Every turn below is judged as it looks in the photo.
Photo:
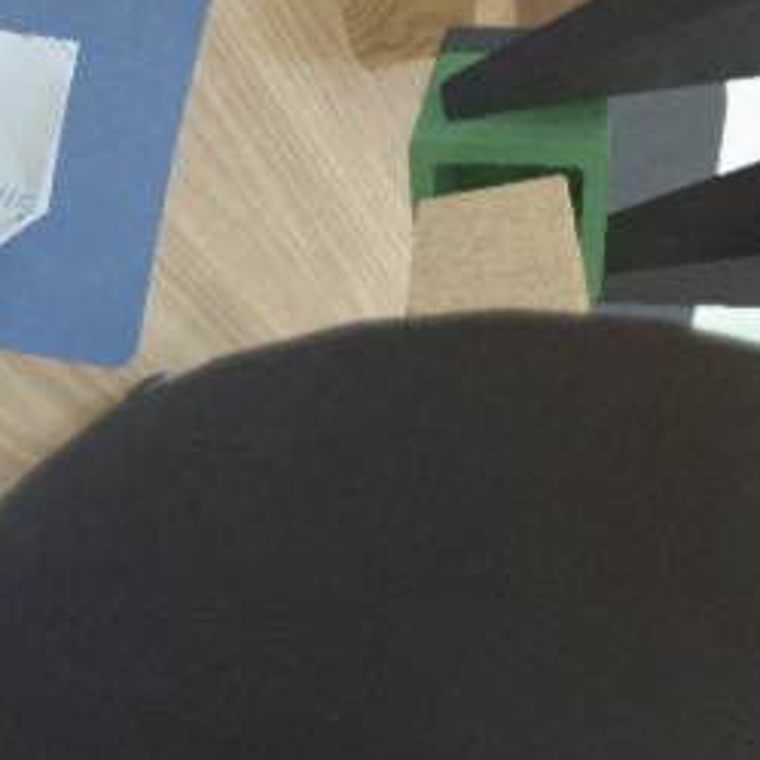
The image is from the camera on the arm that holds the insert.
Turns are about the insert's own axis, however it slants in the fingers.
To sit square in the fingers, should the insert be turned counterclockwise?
No
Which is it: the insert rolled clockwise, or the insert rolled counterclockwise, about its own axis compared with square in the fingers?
Counterclockwise
